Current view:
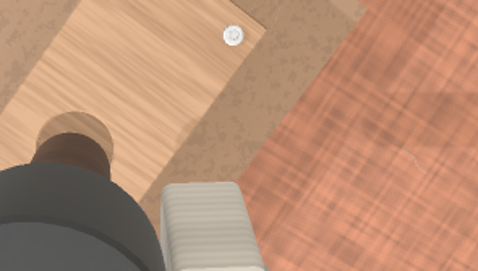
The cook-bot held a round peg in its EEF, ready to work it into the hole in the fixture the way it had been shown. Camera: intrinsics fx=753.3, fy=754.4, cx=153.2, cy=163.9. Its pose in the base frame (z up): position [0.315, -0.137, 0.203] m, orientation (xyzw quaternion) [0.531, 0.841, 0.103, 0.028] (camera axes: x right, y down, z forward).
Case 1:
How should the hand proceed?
It's lined up and straight, so push it straight in.

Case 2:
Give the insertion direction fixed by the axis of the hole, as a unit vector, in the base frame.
[0.00, 0.00, -1.00]

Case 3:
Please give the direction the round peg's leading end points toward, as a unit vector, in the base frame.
[0.00, 0.00, -1.00]

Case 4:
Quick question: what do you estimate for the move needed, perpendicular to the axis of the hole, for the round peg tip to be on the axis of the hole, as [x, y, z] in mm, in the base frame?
[0.0, 0.0, 0.0]

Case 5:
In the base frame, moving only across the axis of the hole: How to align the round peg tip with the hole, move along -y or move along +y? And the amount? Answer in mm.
0.0 mm

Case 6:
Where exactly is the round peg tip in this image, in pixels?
(70, 171)

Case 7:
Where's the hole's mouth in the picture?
(75, 149)

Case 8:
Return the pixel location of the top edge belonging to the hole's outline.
(74, 111)

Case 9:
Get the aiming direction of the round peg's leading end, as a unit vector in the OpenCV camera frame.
[-0.06, -0.20, 0.98]

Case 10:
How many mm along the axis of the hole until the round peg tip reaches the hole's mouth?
Can't tell exactly when looking along the axis: probably 19 to 36 mm. A side view would help.

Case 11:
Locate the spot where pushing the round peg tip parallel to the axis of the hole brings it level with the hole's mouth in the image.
(75, 149)
